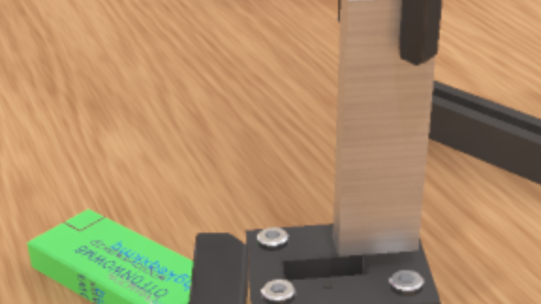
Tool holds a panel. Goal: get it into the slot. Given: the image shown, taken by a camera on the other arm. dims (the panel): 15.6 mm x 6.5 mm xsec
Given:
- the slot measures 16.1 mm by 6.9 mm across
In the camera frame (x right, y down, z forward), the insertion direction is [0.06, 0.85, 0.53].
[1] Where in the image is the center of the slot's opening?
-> (324, 265)
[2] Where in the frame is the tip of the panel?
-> (375, 244)
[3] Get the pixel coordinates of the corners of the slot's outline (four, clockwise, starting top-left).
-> (282, 258), (362, 252), (367, 272), (284, 278)
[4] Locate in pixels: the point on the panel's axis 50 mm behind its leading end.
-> (389, 2)
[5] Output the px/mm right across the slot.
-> 5.1
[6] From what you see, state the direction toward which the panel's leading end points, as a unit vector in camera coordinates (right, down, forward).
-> [0.02, 0.84, 0.54]
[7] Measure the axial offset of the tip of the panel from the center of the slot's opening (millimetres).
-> 4 mm
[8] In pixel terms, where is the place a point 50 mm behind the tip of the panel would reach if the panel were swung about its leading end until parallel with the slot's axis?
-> (375, 1)
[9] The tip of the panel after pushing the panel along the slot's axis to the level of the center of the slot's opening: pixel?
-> (375, 261)
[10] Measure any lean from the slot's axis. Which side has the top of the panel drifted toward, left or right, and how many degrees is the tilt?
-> Right, 3°
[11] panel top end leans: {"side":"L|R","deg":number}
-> {"side":"R","deg":3}
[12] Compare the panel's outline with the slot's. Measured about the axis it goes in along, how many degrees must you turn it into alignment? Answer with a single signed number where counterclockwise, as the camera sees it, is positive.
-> -4 degrees
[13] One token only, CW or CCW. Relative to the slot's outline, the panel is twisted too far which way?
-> CCW
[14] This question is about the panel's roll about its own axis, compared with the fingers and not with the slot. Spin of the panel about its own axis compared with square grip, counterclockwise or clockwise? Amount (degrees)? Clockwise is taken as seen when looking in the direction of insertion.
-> clockwise, 31°
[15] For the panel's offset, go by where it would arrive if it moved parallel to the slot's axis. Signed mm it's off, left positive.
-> -10 mm
